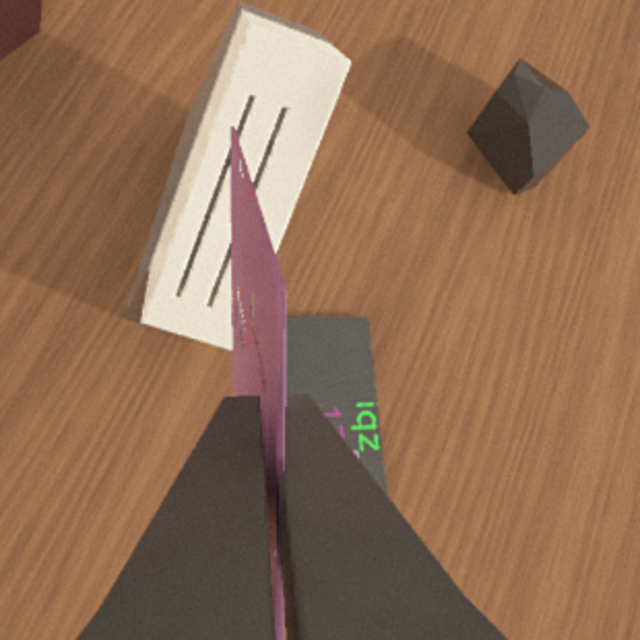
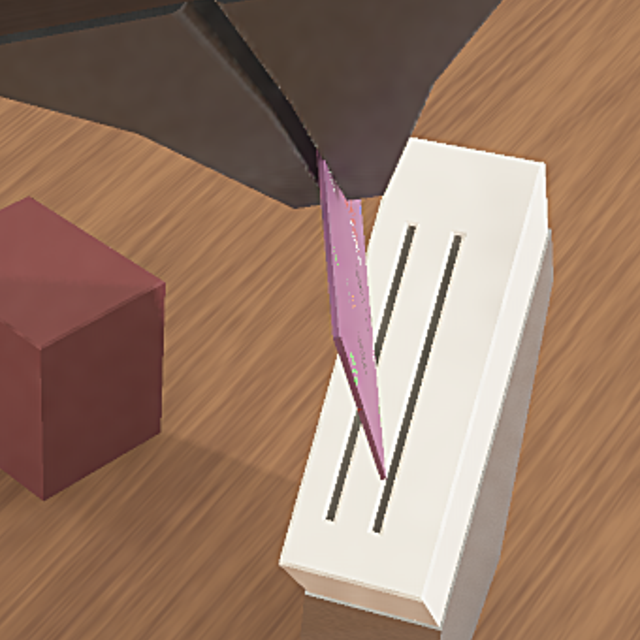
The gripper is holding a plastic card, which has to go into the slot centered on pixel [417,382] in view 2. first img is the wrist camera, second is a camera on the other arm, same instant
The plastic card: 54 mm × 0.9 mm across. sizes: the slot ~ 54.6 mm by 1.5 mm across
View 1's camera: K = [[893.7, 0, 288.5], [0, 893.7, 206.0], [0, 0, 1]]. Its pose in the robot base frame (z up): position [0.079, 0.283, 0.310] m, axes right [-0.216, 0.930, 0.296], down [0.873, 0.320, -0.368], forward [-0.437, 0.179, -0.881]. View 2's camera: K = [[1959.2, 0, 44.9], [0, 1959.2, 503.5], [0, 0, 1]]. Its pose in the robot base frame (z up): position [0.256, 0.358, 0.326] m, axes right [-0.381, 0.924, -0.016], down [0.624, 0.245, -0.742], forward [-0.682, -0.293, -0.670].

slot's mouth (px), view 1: (245, 210)
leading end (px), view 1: (233, 257)
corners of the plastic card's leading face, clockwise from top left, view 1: (229, 132), (234, 132), (236, 373), (232, 373)
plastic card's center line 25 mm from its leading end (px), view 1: (241, 305)
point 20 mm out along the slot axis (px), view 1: (249, 236)
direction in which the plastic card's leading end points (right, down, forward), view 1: [-0.12, -0.28, 0.95]
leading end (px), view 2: (367, 309)
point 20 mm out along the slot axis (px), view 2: (407, 354)
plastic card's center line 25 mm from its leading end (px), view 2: (355, 262)
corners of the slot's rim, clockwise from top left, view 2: (452, 238), (461, 239), (380, 528), (372, 526)
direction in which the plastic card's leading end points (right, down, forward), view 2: [0.23, 0.17, 0.96]
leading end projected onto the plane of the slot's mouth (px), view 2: (391, 370)
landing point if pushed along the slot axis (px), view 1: (228, 201)

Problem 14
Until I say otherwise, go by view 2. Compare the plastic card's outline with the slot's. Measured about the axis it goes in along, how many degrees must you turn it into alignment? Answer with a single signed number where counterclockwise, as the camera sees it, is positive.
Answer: -20.4 degrees

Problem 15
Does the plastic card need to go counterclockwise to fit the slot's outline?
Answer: No

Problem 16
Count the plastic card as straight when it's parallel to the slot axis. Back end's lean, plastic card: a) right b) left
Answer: a

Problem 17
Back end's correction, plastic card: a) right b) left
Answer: b

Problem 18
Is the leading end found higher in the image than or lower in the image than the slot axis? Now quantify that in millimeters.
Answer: higher, 2.3 mm

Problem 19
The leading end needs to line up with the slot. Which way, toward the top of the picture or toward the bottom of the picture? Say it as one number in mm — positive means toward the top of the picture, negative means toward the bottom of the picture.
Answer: -2.3
